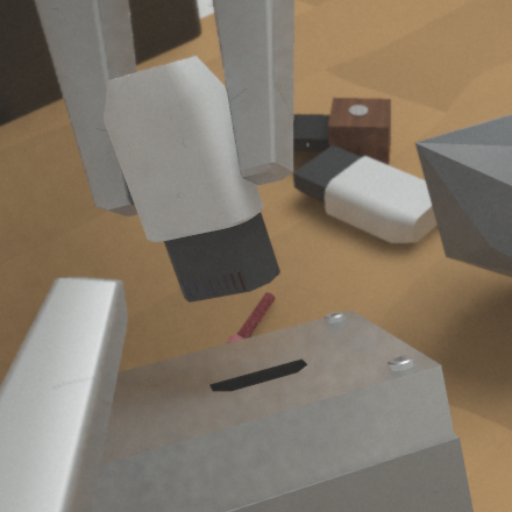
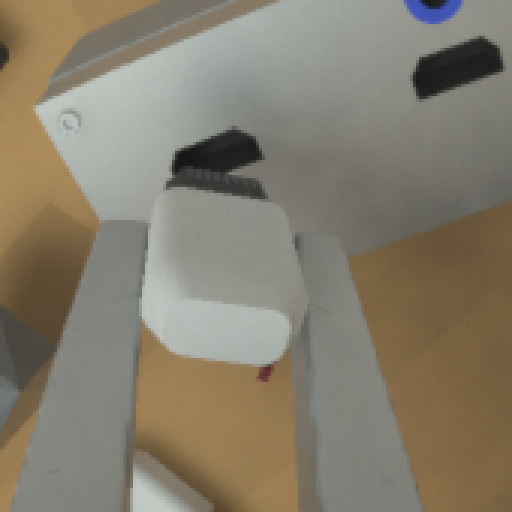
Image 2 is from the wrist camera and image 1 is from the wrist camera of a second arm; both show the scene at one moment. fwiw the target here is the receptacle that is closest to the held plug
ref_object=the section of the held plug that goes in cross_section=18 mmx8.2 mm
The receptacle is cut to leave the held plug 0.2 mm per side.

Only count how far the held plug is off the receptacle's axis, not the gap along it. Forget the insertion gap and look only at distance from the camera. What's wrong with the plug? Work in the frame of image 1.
Too close to the camera.

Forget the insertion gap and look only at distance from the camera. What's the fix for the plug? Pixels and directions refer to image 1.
Move it away from the camera.
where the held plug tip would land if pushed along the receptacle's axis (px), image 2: x=220, y=147
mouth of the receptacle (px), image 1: x=260, y=376

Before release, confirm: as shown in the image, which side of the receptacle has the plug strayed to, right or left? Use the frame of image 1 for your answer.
Left

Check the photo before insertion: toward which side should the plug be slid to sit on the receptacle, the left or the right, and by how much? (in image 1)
The right, 2 mm
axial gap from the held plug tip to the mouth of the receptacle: 18 mm
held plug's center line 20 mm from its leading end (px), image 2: x=220, y=250

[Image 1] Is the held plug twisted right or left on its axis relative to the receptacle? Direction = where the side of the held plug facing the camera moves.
left

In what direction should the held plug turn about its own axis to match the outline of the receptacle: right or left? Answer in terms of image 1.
right
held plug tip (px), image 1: x=228, y=289

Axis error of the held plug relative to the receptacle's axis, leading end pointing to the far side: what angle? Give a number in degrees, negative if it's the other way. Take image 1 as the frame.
4.4
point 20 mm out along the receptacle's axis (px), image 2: x=208, y=209
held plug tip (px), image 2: x=216, y=193

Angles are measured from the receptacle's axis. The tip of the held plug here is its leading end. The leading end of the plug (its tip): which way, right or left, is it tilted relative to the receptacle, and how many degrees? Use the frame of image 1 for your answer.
Right, 5.4°
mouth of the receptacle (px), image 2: x=213, y=157
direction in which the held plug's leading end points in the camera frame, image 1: [0.25, 0.92, 0.30]
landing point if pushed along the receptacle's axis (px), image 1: x=250, y=381
